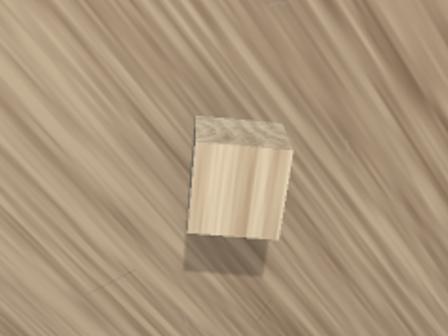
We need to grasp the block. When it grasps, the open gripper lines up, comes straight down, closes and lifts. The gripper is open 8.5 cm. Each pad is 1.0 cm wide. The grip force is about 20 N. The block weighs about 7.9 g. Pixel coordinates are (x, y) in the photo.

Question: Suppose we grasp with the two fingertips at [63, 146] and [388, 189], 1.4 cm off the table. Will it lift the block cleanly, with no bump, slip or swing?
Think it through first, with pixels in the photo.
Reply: Way in: clear.
The fingers overlap it by 0.9 cm from their tips.
Width at the pads: 2.3 cm
Once gripped, the pads press on it head-on.
Weight: about 7.9 g
Center of mass: [236, 176], 0.3 cm horizontally from the middle of where it's gripped
The pads can hold that.
Answer: Yes
